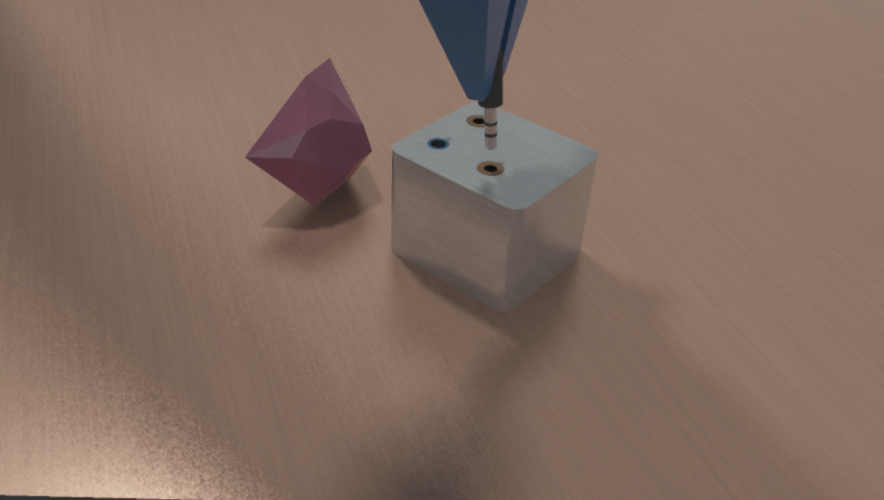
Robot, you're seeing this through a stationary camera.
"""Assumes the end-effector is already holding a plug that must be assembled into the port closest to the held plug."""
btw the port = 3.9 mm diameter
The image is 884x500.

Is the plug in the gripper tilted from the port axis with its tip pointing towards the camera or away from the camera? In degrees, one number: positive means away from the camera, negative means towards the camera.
-1.7
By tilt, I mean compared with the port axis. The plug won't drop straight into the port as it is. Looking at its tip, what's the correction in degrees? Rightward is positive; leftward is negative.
-5.5°
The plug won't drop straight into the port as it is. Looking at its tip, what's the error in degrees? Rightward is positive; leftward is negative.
+5.5°
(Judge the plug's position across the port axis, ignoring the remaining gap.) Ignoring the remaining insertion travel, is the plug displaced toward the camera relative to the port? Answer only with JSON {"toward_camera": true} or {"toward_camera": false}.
{"toward_camera": false}
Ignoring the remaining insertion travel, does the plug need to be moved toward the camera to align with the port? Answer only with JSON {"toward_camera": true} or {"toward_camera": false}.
{"toward_camera": true}
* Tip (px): [491, 148]
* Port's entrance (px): [490, 168]
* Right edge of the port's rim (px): [497, 169]
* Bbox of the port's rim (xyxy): [483, 164, 497, 172]
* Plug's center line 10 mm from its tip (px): [490, 116]
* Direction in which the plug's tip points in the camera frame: [0.04, 0.82, 0.57]
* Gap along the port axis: 6 mm
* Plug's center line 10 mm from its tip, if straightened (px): [494, 116]
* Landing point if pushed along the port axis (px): [489, 166]
